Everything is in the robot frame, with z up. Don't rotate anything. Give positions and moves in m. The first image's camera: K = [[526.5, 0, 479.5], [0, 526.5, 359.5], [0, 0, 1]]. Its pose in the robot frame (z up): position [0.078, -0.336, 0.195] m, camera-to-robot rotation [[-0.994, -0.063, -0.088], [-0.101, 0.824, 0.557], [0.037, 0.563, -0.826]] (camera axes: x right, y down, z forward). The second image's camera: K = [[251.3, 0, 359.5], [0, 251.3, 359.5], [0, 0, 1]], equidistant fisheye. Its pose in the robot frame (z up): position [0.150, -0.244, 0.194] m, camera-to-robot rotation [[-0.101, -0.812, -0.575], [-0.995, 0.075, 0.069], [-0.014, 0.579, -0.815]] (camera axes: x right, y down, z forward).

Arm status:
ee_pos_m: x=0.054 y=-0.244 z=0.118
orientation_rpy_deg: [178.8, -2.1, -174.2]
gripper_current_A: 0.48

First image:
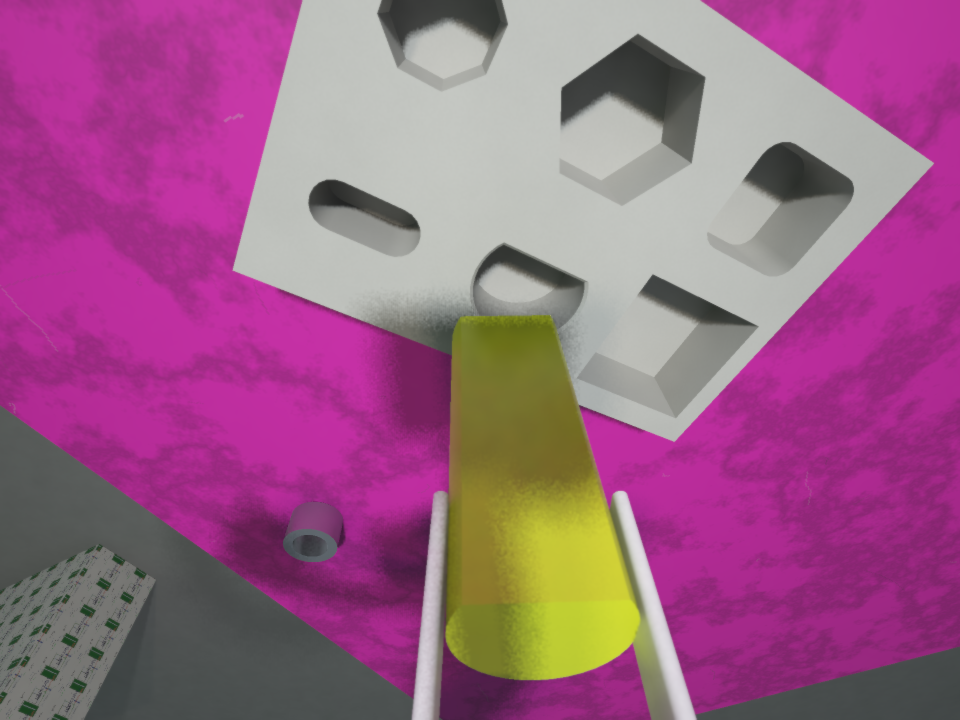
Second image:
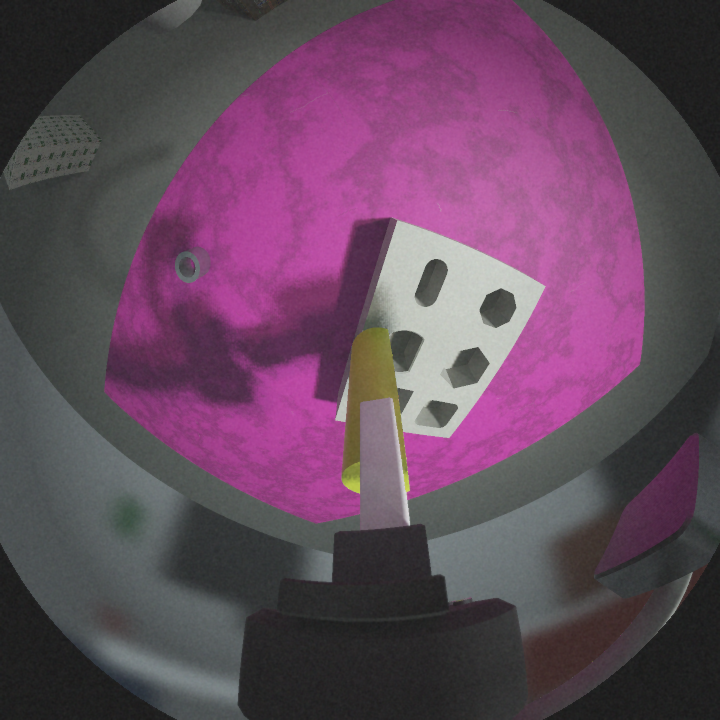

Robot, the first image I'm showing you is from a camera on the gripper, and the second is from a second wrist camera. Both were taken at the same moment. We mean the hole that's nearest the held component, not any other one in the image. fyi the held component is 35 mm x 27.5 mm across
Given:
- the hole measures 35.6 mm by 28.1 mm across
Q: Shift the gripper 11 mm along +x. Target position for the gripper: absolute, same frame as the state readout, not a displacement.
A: x=0.065 y=-0.244 z=0.118

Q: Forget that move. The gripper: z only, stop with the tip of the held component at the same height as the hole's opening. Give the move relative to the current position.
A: x=0.000 y=0.000 z=-0.001
